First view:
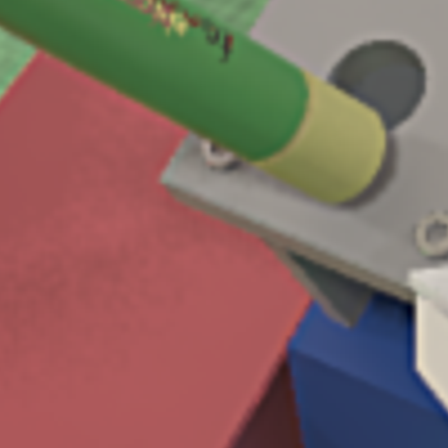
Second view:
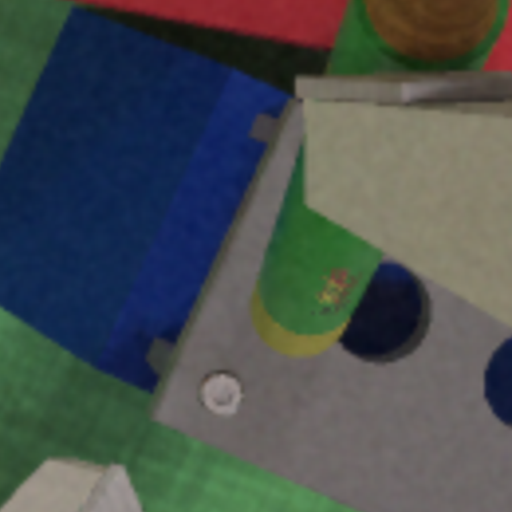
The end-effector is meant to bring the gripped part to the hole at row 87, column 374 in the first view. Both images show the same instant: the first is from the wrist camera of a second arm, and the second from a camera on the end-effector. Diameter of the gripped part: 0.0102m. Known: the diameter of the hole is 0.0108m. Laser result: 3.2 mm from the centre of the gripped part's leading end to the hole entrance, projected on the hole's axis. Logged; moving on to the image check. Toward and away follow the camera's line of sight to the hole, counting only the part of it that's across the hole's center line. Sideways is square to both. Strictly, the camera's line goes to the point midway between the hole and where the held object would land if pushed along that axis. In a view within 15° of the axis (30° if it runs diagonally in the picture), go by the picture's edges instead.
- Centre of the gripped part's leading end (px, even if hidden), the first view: [348, 156]
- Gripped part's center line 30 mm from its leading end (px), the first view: [141, 39]
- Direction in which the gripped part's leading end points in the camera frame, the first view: [0.62, 0.47, 0.63]
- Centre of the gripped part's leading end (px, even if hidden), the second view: [298, 310]
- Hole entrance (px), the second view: [380, 312]
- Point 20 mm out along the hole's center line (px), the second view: [419, 336]
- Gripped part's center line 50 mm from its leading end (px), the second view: [346, 197]
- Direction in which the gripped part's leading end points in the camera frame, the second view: [-0.02, 0.26, 0.97]
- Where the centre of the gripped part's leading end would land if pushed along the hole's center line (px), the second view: [293, 306]
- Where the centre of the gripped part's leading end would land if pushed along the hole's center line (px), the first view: [358, 171]
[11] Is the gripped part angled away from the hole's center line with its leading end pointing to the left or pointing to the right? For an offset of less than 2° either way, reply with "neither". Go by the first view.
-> Right
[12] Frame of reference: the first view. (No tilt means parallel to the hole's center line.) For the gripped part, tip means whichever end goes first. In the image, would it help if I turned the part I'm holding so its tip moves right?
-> No
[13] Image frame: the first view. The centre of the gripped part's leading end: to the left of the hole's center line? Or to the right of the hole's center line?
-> Left
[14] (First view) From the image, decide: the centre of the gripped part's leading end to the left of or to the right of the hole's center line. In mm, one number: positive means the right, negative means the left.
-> -6
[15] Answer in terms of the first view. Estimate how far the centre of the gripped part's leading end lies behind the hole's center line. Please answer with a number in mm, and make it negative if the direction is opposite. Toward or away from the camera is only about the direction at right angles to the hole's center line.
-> -7
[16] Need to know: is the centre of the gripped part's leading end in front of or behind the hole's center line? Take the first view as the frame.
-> In front
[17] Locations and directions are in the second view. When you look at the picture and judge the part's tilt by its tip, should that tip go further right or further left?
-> The tip should go further left.
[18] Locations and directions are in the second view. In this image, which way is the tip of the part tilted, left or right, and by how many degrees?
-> Right, 4 degrees
